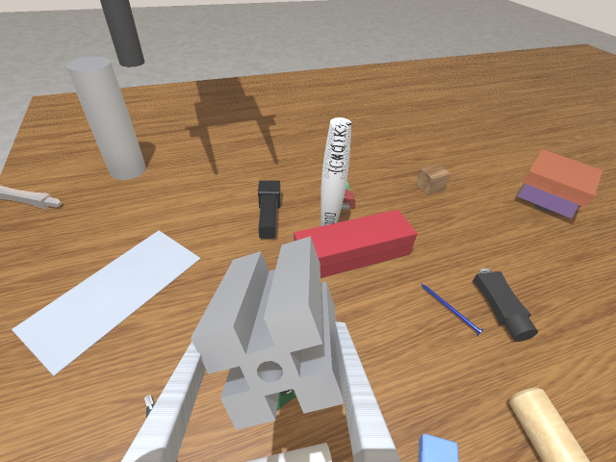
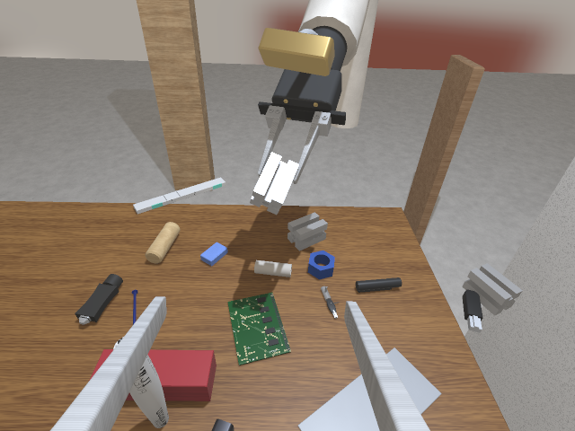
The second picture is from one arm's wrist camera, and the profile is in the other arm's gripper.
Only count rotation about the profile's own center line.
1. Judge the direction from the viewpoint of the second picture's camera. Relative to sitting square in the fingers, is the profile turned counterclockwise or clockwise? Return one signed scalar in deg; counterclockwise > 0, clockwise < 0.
-21
